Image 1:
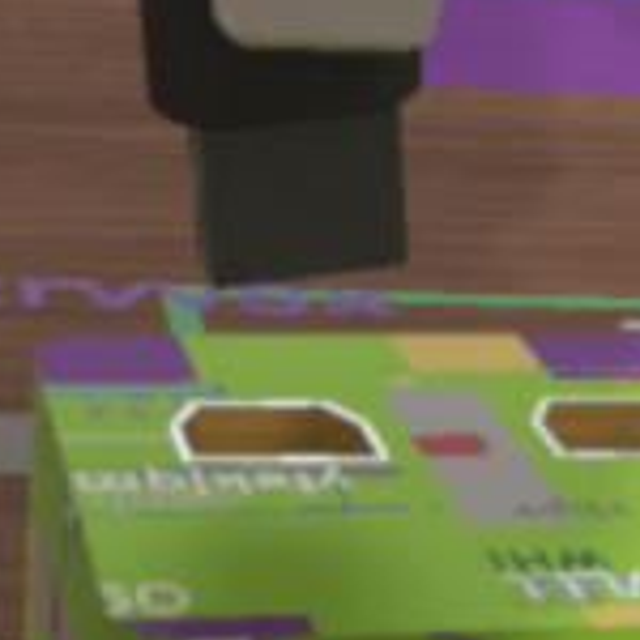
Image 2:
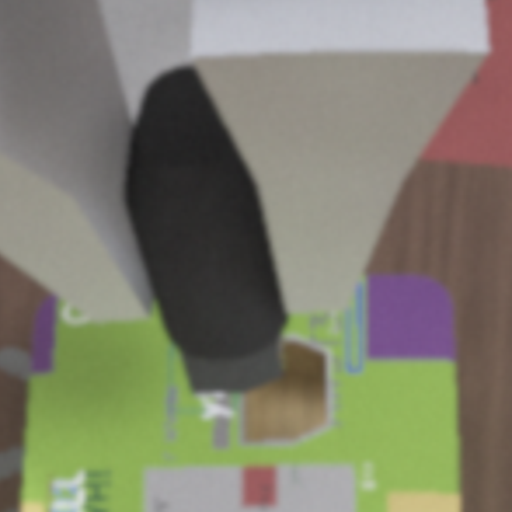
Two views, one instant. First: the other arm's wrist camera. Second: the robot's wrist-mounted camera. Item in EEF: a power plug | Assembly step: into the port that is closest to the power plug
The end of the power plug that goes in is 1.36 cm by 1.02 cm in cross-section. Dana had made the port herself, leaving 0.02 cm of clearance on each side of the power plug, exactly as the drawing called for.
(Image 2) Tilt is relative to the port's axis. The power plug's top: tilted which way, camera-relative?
Away from the camera.
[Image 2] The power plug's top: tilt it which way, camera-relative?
Toward the camera.
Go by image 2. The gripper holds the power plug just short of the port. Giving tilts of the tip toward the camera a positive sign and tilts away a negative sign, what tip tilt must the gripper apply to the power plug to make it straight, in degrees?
-7.8°
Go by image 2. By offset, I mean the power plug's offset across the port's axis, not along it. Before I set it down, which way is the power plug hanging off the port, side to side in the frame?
Left
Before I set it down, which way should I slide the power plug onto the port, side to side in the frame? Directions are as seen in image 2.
Right
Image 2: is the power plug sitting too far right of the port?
no
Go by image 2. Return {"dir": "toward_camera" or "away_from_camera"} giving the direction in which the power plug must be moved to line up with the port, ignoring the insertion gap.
{"dir": "toward_camera"}
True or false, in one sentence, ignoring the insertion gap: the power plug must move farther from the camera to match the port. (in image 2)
False, it must not move farther from the camera.
